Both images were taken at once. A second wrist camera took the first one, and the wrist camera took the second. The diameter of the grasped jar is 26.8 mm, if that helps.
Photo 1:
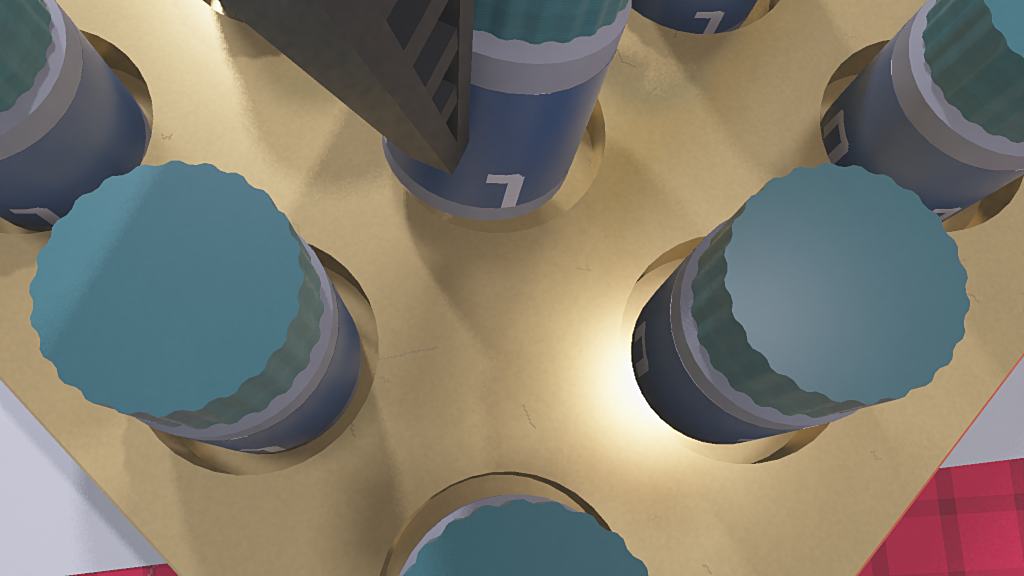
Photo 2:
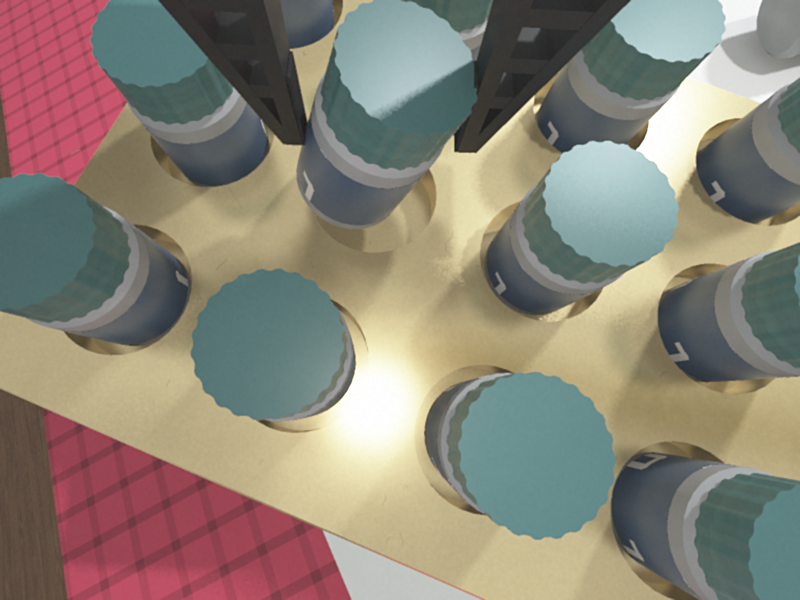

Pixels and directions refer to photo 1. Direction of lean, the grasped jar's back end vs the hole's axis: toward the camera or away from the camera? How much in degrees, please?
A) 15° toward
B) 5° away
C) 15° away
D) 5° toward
C
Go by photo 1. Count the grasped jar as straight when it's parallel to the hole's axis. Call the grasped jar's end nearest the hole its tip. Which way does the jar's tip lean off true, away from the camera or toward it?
Toward
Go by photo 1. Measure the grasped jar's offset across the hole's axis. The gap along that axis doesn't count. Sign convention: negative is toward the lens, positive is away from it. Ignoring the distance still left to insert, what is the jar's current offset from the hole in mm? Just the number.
-6
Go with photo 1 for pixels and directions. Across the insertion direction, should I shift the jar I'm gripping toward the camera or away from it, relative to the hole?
I should shift it away from the camera.
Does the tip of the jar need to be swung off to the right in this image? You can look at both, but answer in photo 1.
Yes.
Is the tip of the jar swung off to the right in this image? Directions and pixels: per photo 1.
No.
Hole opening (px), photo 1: (496, 128)
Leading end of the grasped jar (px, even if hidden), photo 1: (475, 151)
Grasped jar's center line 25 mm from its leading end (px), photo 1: (506, 11)
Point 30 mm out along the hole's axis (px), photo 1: (507, 7)
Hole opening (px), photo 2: (374, 193)
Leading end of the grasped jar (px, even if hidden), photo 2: (348, 182)
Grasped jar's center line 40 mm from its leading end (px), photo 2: (401, 81)
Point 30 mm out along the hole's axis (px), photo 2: (375, 125)
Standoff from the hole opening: 5 mm
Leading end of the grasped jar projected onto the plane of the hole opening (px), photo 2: (349, 190)
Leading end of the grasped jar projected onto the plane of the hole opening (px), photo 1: (475, 164)
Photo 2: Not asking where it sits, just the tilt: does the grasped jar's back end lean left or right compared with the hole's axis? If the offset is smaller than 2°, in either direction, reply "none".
Right
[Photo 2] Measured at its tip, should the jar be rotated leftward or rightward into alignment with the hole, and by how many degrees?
Rightward, 16°
